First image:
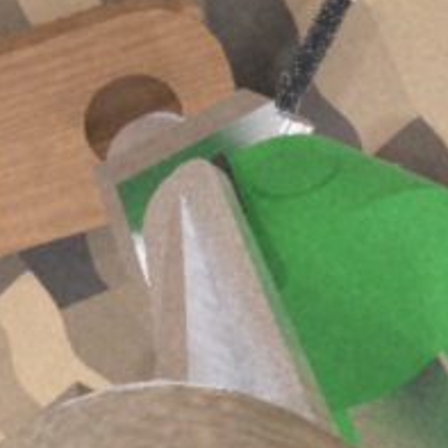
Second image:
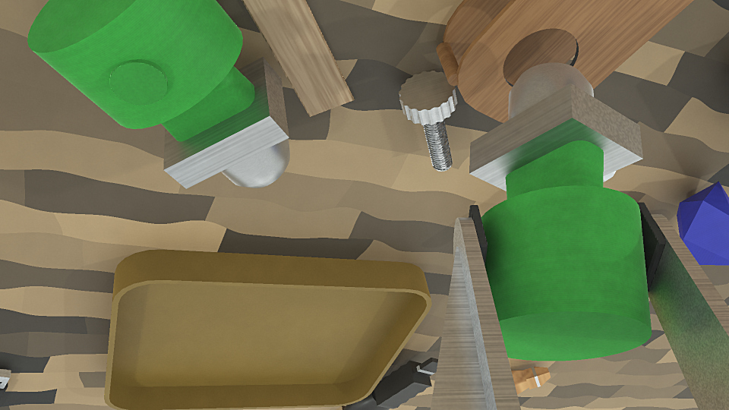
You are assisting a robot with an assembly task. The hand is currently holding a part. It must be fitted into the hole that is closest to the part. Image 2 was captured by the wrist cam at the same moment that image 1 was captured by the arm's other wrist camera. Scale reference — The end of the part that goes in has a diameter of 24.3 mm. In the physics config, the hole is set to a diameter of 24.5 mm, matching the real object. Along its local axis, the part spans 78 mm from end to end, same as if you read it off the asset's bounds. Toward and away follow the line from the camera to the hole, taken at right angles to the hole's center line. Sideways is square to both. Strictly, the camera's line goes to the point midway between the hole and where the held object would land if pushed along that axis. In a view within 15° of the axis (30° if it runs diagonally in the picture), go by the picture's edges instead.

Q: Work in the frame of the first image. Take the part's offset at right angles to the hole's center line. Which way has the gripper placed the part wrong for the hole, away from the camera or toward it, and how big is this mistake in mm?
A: Away from the camera, 3.8 mm.
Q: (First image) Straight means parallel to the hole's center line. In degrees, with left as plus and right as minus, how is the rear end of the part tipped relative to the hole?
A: -17.9°
